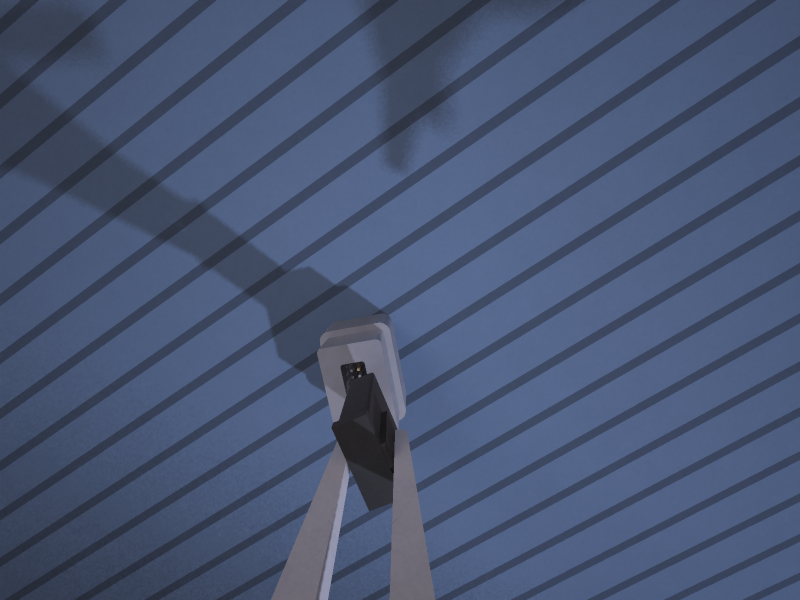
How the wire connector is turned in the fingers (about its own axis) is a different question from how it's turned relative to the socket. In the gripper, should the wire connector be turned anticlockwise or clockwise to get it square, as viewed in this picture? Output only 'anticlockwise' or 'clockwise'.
clockwise

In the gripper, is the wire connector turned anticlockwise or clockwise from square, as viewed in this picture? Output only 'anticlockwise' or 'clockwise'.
anticlockwise

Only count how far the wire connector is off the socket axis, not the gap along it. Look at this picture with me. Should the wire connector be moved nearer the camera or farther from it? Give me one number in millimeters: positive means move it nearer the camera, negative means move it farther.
-1.7 mm

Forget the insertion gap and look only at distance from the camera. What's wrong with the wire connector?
Too close to the camera.

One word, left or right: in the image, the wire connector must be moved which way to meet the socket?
left

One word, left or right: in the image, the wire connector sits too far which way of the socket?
right

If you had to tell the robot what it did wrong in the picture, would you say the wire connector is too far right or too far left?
I'd say it's too far right.

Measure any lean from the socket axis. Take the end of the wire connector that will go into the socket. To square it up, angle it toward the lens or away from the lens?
Toward the lens

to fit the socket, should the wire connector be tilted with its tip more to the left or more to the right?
right

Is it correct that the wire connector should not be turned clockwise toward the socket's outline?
No

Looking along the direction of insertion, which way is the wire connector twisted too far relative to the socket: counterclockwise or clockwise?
counterclockwise
